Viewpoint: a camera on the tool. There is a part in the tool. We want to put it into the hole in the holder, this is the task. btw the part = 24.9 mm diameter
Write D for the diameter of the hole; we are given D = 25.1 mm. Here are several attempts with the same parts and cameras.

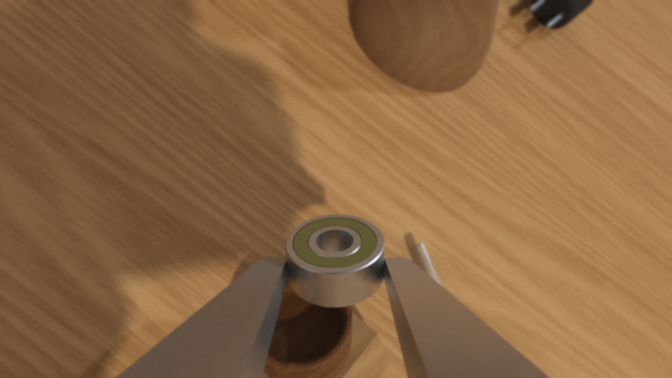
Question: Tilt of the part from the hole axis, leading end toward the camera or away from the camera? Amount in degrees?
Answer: toward, 20°
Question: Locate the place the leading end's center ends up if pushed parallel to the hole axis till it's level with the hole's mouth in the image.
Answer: x=336, y=298

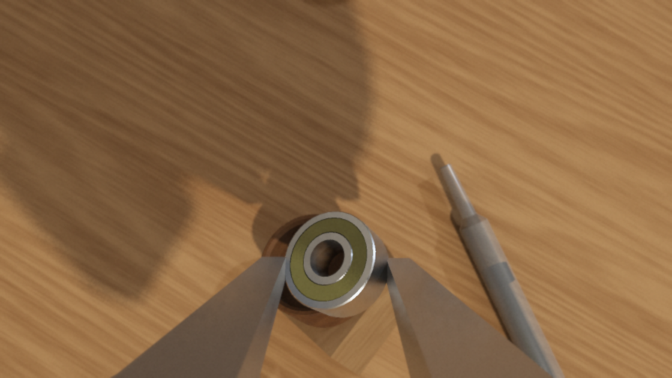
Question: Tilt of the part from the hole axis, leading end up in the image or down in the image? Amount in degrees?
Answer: 0°
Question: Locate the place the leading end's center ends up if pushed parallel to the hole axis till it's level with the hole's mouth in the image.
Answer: x=347, y=272

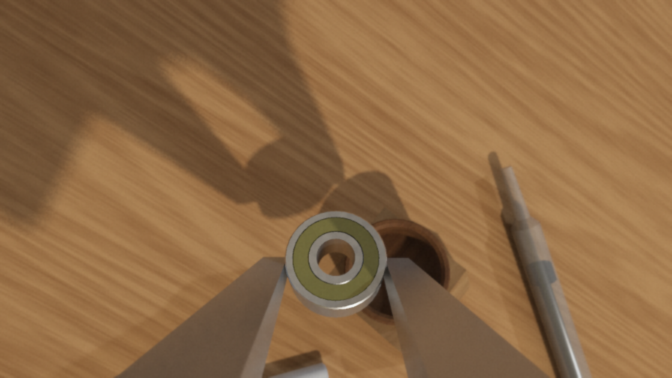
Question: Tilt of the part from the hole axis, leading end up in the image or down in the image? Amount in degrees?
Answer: down, 9°
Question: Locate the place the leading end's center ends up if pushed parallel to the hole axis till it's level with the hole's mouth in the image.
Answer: x=338, y=273

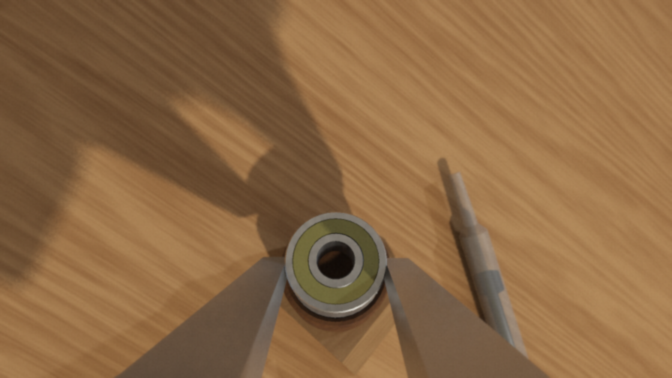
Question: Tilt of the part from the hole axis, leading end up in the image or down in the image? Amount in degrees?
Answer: 0°
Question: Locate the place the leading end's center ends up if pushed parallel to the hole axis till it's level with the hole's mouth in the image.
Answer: x=335, y=269

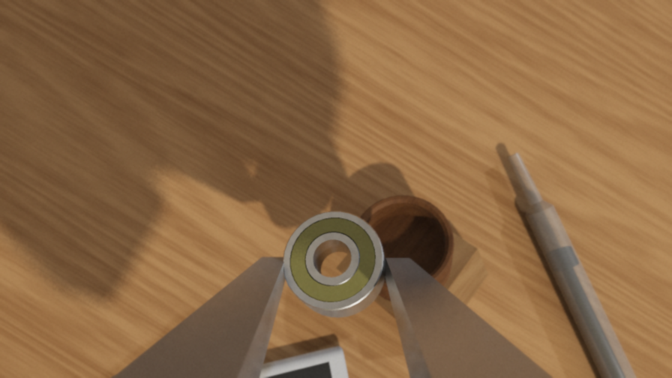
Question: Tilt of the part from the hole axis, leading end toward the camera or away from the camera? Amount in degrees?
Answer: away, 2°
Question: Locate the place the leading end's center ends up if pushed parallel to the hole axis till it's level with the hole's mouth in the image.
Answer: x=346, y=280

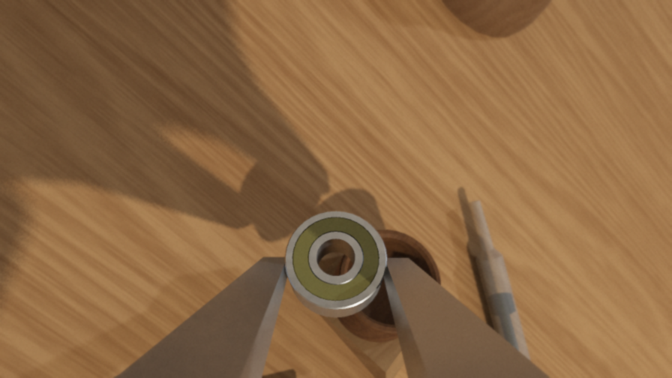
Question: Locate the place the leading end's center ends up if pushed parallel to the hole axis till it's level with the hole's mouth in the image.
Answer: x=332, y=275

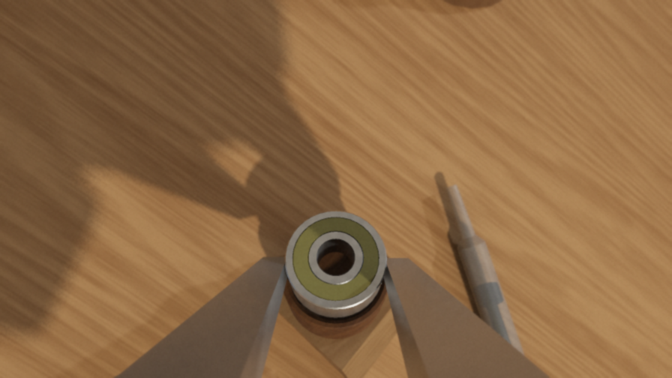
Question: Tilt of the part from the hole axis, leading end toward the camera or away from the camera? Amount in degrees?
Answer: 0°
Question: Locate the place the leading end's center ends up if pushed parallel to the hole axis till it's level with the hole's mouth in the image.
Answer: x=335, y=272

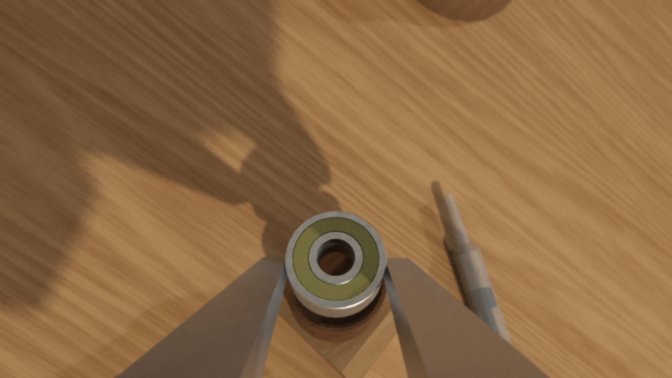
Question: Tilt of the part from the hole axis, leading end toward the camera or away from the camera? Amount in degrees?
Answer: 0°
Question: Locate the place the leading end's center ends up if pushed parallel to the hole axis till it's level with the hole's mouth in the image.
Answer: x=335, y=278
